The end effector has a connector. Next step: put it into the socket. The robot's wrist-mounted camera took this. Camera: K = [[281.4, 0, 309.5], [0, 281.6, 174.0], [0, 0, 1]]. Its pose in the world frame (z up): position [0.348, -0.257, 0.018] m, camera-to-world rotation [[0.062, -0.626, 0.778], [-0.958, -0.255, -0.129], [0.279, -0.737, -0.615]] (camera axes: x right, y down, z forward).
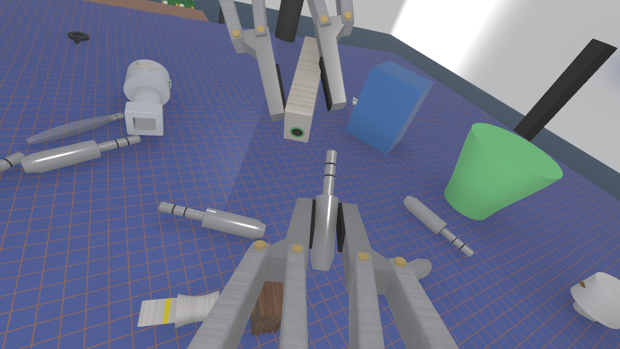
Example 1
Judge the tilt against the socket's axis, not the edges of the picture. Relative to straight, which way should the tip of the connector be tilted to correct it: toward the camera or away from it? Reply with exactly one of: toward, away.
away
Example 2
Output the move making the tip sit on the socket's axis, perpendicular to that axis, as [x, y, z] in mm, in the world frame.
[-0.4, 23.8, 1.3]
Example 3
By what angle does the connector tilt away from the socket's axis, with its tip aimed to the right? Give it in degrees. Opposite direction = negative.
-3
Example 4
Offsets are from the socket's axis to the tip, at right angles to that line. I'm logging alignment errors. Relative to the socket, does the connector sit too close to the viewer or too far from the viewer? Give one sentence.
It sits too far from the viewer.
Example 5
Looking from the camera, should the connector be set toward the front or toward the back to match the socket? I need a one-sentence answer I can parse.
It should be set toward the front.
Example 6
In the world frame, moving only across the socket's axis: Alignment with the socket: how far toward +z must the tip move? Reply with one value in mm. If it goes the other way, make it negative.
1.3
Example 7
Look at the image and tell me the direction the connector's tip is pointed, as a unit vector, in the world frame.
[0.84, 0.09, 0.53]
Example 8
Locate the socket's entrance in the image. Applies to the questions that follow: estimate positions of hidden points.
[297, 132]
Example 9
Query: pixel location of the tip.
[331, 150]
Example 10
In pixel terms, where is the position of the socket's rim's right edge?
[302, 133]
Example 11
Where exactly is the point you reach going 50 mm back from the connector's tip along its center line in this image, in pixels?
[324, 231]
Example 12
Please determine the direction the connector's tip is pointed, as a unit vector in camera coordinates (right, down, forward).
[0.11, -0.94, 0.31]
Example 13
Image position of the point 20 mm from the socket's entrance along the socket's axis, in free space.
[291, 158]
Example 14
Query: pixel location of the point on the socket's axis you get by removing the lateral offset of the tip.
[295, 139]
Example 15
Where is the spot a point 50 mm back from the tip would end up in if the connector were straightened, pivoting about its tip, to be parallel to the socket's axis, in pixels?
[321, 225]
